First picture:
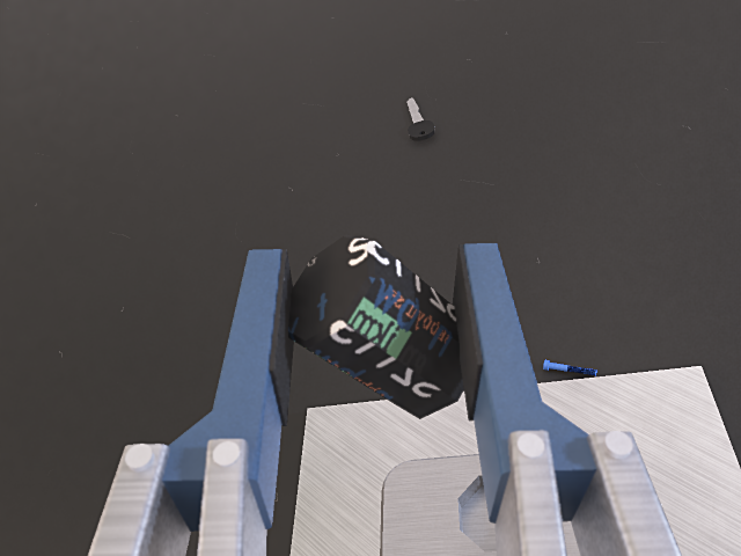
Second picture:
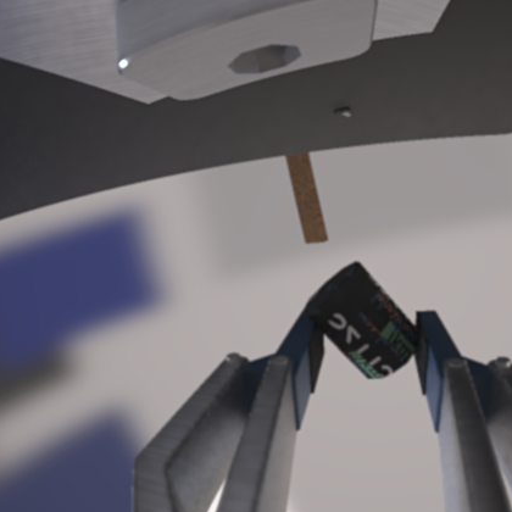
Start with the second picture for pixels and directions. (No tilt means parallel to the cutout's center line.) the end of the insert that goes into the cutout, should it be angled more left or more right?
right
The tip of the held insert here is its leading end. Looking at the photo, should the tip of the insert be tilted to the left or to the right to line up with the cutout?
To the right.
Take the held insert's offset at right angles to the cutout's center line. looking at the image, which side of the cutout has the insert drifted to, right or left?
right
